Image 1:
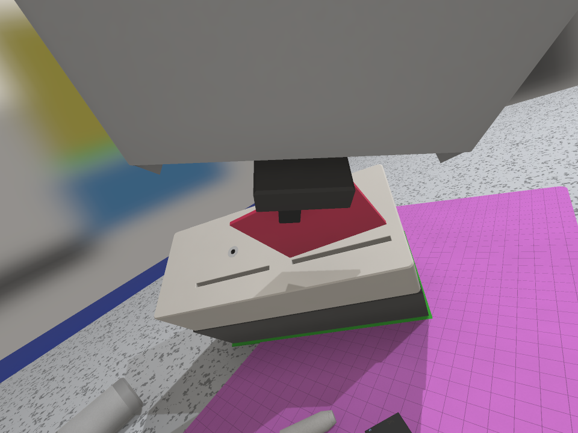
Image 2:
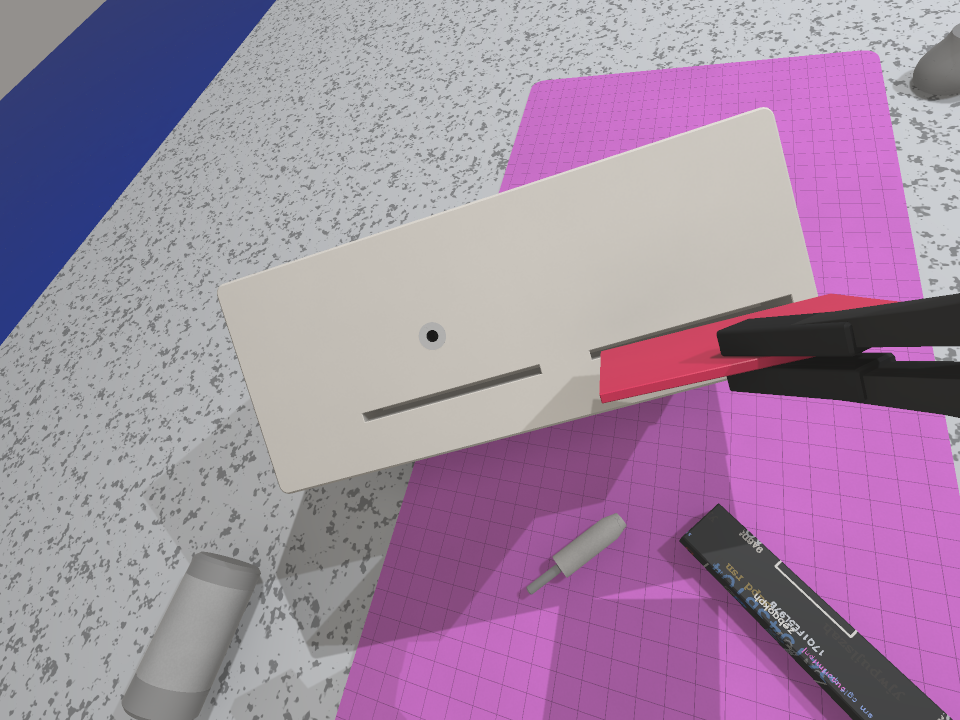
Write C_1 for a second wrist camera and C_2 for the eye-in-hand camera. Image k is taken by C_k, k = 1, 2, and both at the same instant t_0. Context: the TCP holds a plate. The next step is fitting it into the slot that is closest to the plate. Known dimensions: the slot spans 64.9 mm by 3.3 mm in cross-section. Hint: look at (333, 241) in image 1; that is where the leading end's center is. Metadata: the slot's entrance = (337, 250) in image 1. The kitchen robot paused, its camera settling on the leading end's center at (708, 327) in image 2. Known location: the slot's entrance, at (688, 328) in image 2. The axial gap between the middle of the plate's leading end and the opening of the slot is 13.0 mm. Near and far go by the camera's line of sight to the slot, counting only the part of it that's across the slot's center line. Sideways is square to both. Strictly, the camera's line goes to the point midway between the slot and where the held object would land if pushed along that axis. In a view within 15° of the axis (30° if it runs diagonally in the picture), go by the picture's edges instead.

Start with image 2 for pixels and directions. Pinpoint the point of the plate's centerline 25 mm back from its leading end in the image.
(729, 339)
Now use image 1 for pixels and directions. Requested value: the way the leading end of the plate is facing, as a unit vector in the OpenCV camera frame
[0.58, 0.42, 0.70]
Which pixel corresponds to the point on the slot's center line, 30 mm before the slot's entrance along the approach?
(321, 228)
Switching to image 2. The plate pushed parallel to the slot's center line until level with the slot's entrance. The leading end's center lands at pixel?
(693, 326)
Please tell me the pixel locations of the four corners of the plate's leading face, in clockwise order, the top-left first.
(602, 350), (827, 294), (829, 301), (604, 357)
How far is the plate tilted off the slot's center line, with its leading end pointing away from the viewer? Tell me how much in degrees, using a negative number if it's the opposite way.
8
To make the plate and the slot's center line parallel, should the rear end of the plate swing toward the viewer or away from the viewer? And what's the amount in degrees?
8° away
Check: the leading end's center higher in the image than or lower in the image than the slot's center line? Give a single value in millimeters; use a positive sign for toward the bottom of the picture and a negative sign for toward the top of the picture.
-0.7
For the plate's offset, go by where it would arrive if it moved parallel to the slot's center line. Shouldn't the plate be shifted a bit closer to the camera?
Yes
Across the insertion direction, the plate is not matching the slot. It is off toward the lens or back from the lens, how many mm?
Back from the lens, 1.5 mm.
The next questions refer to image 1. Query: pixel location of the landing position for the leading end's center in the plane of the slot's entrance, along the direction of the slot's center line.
(340, 250)
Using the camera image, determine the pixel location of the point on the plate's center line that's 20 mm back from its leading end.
(316, 228)
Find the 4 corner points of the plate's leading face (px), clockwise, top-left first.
(290, 254), (384, 221), (385, 224), (290, 257)
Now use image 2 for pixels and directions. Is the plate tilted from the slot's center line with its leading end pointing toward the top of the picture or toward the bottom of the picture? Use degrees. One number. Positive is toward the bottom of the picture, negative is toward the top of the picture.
-6
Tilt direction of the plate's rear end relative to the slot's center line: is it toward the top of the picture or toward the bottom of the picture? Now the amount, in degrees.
6° down
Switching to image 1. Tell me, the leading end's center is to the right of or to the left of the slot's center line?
Right
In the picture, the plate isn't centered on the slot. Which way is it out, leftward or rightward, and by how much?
Rightward, 1.5 mm
